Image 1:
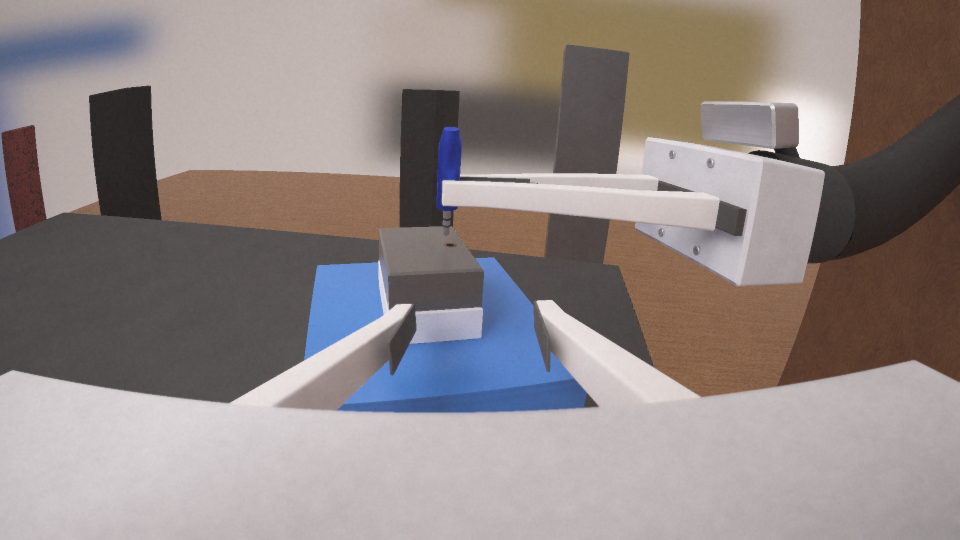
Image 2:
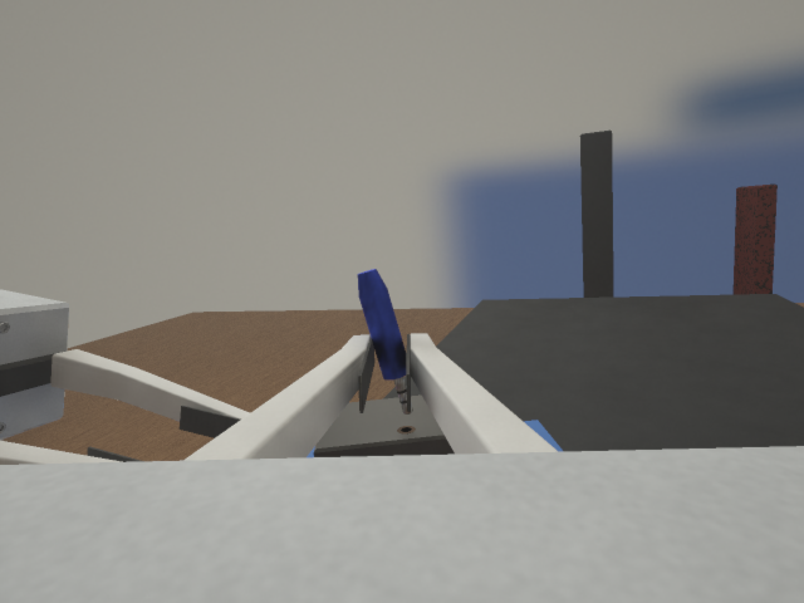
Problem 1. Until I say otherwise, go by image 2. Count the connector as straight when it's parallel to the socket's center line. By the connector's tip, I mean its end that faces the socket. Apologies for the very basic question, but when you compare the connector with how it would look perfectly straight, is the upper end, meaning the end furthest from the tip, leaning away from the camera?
Yes

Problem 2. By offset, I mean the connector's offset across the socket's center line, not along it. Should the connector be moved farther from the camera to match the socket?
No

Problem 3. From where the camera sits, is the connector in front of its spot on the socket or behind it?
behind

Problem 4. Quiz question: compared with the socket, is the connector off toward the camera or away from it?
Away from it

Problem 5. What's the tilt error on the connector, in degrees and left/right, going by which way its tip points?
11° right

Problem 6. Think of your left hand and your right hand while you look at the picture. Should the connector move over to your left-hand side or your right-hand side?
It should move over to the left-hand side.

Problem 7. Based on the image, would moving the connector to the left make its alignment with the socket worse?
No

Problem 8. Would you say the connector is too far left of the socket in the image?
No
